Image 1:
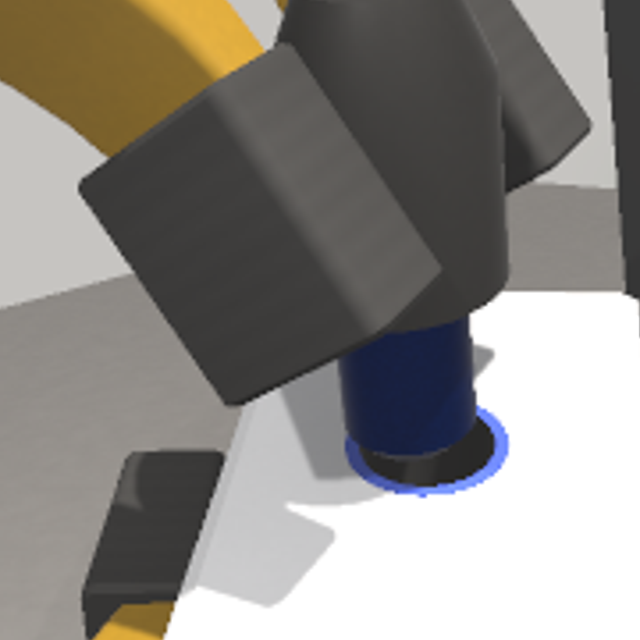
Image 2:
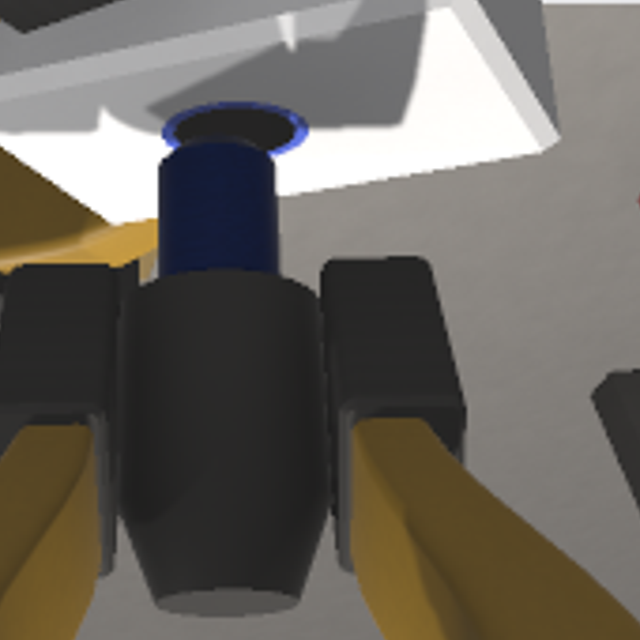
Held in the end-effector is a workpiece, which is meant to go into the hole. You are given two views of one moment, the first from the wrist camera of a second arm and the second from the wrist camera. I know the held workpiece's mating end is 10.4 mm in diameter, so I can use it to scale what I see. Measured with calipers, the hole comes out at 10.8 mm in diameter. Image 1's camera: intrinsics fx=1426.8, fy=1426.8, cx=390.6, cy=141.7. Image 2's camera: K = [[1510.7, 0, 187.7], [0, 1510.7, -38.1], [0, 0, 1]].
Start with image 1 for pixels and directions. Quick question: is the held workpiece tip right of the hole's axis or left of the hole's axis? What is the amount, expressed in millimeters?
left, 1.2 mm
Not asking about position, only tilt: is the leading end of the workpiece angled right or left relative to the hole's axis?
right
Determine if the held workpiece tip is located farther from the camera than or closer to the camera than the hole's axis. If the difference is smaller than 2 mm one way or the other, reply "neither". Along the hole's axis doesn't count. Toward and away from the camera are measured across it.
neither
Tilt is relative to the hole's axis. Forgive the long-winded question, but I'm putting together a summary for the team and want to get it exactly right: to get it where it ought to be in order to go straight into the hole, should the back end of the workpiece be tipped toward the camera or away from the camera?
Toward
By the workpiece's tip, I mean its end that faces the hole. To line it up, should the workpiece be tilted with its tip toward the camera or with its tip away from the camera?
Tilt it 2° with its tip away from the camera.
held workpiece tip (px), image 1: [411, 432]
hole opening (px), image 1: [427, 443]
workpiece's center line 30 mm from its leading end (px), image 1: [379, 72]
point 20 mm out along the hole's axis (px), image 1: [420, 220]
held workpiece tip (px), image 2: [216, 153]
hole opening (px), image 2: [235, 132]
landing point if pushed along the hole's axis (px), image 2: [215, 131]
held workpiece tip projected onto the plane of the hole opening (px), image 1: [412, 454]
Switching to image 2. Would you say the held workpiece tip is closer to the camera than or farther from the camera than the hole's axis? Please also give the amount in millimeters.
closer, 0.4 mm
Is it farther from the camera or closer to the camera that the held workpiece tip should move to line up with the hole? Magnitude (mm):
farther, 0.4 mm
